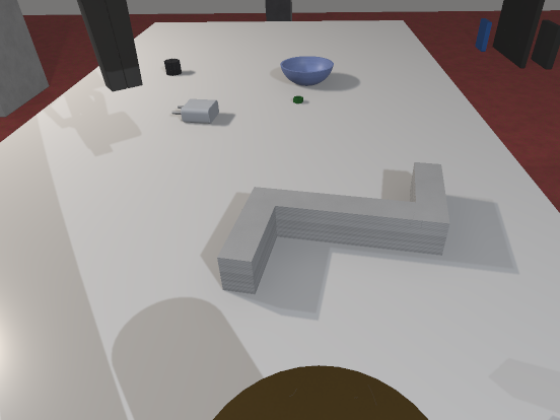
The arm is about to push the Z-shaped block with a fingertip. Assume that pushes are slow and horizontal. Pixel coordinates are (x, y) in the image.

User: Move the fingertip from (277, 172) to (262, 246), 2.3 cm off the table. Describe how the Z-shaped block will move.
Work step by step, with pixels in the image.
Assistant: In the image, it goes mostly down.
The center of mass is at (344, 219). Projected to the push's height, it's at (345, 214).
The push's line passes left of the center of mass.
Pushing down, left of the center of mass, turns it counterclockwise.
Answer: It slides, and turns counterclockwise by about 30° (seen from above).
